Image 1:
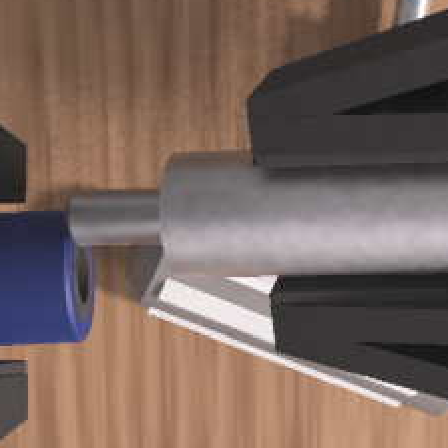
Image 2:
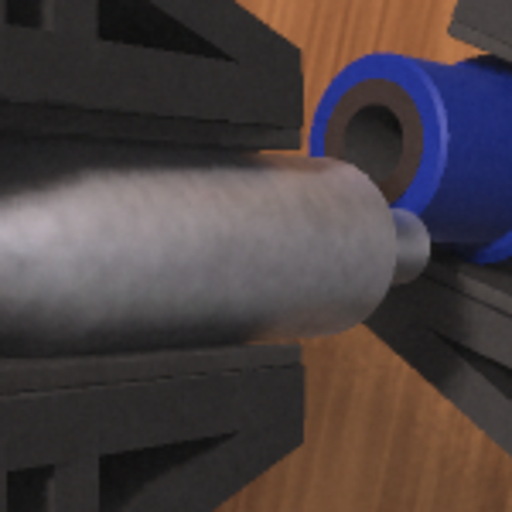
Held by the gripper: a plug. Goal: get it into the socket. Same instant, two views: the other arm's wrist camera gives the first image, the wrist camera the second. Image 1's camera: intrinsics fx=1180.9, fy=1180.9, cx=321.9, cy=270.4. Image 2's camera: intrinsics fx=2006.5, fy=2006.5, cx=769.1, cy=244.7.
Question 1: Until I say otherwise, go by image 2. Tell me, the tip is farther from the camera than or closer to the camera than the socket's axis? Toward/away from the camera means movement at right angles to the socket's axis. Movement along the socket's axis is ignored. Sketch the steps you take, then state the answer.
Image 2: tip at [403, 246], socket at [373, 143]
Image 1: tip at [72, 218], socket at [83, 275]
Let g be the gap along the axis, d the offset away from image 2's camera, and s the offset downward in image 2
s ≈ 7.3 mm
In image 2 it looks -3.1 mm out along the axis: 0.68 g + 0.73 d - 0.03 s = -3.1
In image 1 it looks -0.8 mm out along the axis: 0.98 g + 0.19 d - 0.06 s = -0.8
Solving: g = 0.5 mm, d = -4.4 mm
Answer: Closer
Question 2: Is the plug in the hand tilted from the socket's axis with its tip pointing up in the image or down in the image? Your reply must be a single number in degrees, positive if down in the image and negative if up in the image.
-2
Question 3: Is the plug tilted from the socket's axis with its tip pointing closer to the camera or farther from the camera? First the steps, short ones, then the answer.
If it were straight, the plug would be seen about 42° from end-on
It's seen about 31° from end-on
Its rear end leans 42 - 31 = 11° closer to the camera, so its tip points farther from the camera
Answer: Farther
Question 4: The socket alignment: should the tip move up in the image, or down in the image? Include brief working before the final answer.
Tip at [403, 246], socket at [373, 143]
Gap along the axis ≈ 0.5 mm
Pushed straight in, it lands at [407, 246]
Its miss has a component of 98.7 px down in the image
Scale that way ≈ 13.52 px/mm
Offset = 98.7 / 13.52 = 7.3 mm
Answer: Up
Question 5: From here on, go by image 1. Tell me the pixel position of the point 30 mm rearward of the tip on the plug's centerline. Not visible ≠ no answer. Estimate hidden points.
[374, 209]
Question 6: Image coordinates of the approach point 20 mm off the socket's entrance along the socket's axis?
[275, 266]
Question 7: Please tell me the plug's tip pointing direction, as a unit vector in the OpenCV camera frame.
[-0.98, 0.02, 0.19]
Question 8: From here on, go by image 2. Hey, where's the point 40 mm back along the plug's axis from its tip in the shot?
[21, 247]
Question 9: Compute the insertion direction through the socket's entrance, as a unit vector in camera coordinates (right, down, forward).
[0.52, 0.05, 0.85]
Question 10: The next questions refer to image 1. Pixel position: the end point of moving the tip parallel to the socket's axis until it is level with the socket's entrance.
[67, 218]
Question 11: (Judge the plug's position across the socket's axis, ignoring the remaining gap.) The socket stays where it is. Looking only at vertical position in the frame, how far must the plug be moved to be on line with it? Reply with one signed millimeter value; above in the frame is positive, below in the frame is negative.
-5.8 mm
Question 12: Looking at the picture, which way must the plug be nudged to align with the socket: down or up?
Down
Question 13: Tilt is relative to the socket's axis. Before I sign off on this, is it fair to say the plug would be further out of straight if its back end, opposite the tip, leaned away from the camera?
No
